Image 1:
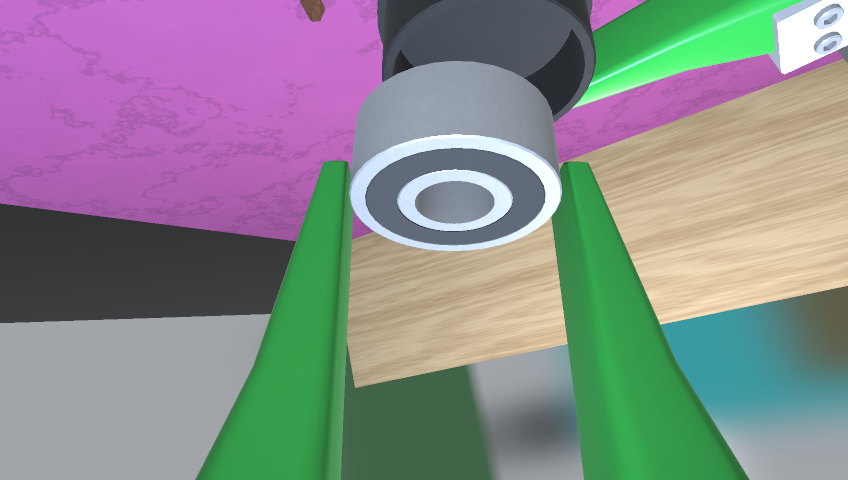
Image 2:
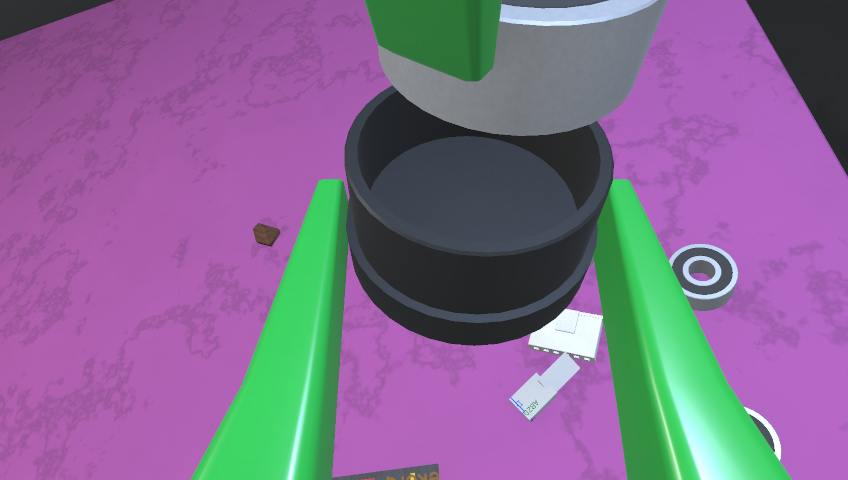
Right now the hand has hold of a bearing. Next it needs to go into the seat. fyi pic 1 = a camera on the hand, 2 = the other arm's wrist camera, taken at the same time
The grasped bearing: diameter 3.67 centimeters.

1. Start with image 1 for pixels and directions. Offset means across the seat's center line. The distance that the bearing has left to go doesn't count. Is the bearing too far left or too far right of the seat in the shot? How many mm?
Left, 7.0 mm
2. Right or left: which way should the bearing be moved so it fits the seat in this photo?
right
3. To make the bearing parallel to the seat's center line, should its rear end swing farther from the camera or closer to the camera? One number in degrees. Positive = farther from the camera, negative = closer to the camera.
1
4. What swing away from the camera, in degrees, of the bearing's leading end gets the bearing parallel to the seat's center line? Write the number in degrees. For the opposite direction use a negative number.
-1
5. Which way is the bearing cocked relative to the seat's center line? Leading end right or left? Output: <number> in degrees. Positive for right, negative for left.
1
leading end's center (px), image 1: (453, 135)
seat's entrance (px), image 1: (487, 80)
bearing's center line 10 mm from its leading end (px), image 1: (454, 179)
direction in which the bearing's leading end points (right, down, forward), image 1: [0.01, -0.88, 0.48]
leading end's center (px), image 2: (506, 48)
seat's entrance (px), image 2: (477, 145)
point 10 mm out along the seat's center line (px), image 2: (483, 93)
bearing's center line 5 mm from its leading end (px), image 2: (511, 15)
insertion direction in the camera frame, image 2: [0.00, 0.60, 0.80]
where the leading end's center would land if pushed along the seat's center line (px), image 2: (496, 119)
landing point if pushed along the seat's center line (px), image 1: (451, 82)
